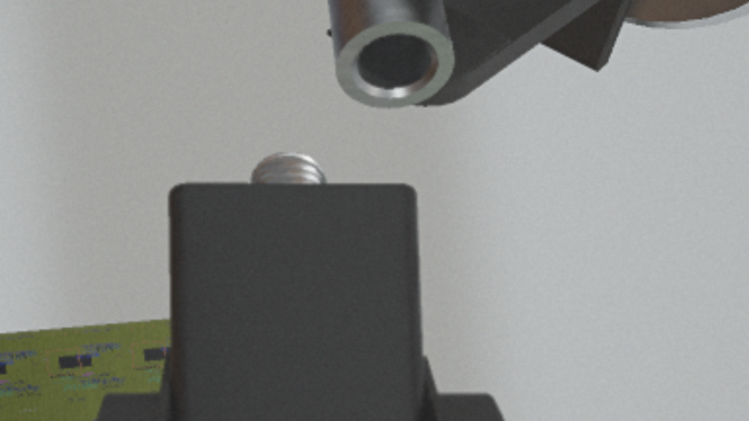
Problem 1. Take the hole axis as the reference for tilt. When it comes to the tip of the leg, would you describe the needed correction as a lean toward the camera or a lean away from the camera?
Toward

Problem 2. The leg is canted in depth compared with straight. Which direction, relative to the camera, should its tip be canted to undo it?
Toward the camera

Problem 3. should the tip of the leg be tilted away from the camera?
no

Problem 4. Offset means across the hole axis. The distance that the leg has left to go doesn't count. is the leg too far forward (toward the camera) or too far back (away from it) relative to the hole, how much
too far forward, 3.1 mm

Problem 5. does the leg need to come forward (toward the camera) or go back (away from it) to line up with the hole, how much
back, 3.1 mm

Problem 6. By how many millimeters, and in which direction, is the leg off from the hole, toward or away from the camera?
3.1 mm toward the camera

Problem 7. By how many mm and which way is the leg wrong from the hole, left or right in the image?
15.8 mm left

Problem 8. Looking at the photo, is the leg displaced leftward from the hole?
Yes
